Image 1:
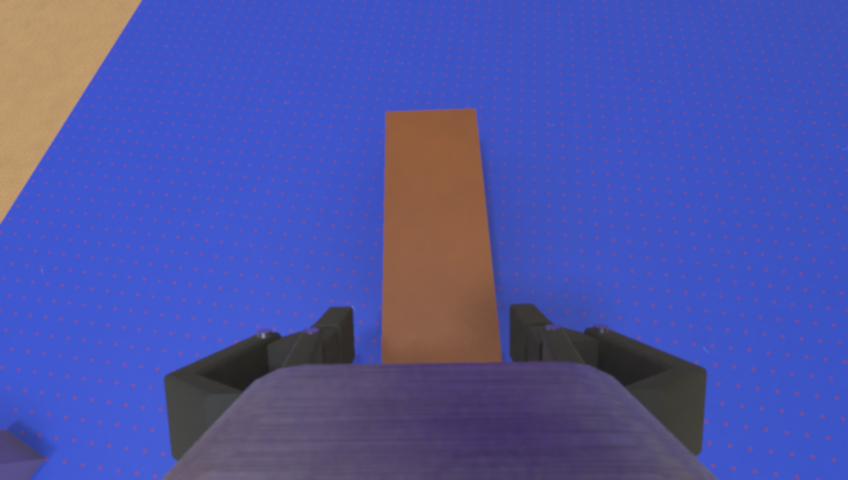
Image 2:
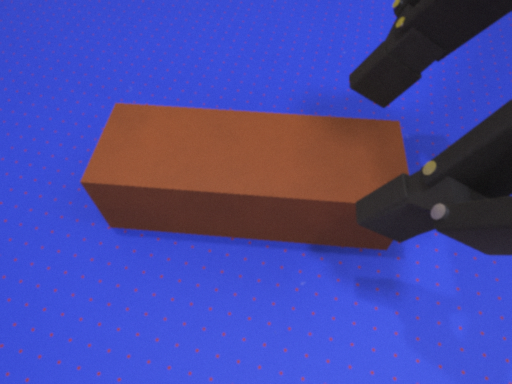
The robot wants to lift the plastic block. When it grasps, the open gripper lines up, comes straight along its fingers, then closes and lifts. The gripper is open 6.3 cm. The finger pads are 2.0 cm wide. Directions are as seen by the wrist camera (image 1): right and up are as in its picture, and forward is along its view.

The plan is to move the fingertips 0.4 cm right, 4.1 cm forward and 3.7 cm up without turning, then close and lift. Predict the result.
It's held firmly, and lifts cleanly.

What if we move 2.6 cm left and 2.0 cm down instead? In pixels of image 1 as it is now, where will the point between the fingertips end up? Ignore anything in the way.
[368, 380]

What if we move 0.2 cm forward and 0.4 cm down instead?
[432, 339]

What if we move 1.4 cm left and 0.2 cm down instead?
[396, 337]

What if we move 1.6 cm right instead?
[471, 331]

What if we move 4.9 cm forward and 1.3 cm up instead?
[429, 285]

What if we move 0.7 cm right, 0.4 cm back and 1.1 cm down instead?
[449, 360]

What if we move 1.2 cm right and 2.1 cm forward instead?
[455, 320]
